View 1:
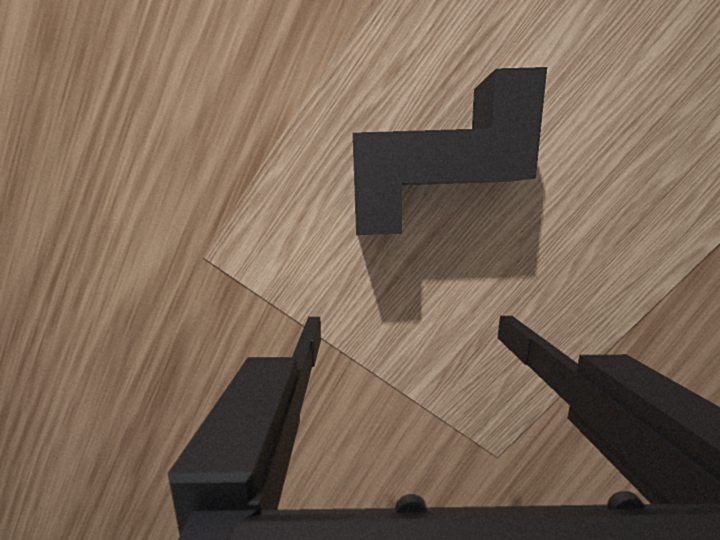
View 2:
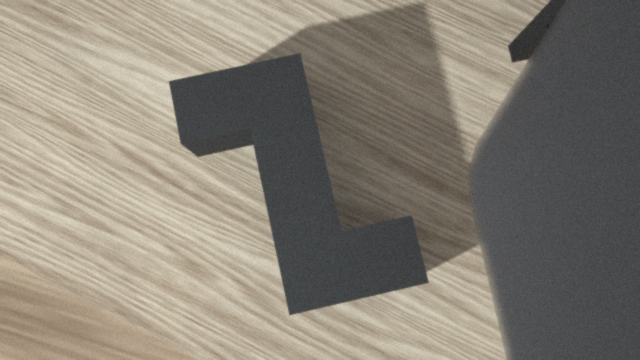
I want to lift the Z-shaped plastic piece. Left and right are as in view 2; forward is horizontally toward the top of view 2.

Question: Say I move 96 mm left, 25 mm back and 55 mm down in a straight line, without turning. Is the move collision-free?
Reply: No.
